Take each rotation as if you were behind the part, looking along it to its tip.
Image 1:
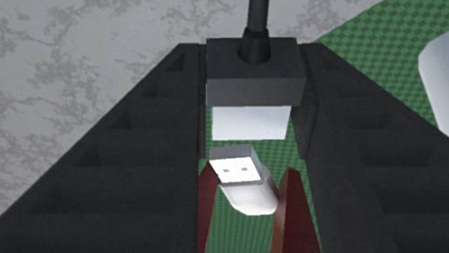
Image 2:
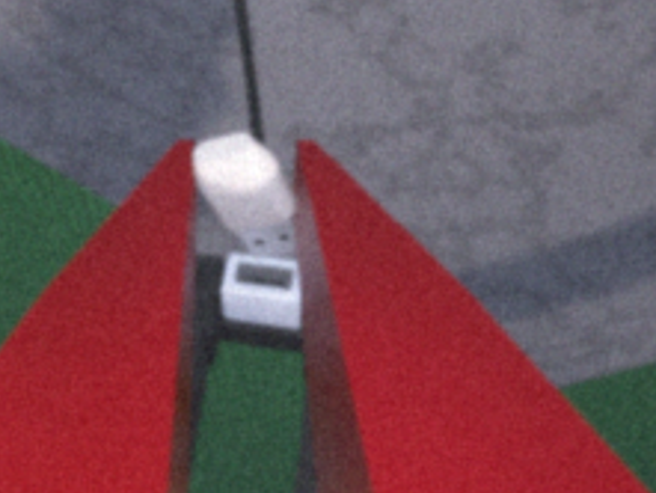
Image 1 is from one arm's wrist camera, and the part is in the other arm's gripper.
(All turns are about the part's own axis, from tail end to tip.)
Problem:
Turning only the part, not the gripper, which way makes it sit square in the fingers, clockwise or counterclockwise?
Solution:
Counterclockwise
